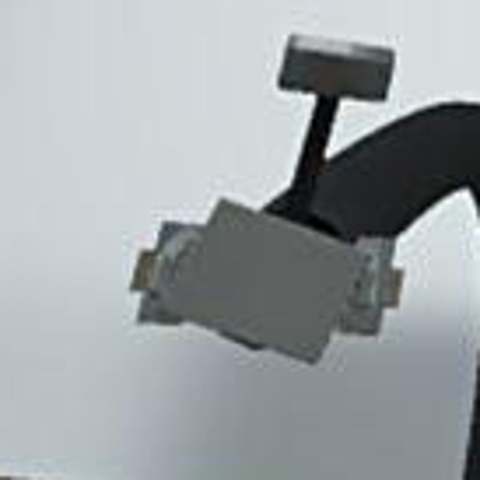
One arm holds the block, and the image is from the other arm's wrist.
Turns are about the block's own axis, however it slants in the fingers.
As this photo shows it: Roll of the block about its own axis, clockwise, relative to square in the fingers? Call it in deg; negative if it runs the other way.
16

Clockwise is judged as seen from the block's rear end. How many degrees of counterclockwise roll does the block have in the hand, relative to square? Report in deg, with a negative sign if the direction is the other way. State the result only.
16

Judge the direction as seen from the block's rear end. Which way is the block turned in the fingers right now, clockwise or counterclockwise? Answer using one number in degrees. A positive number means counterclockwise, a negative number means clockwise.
16
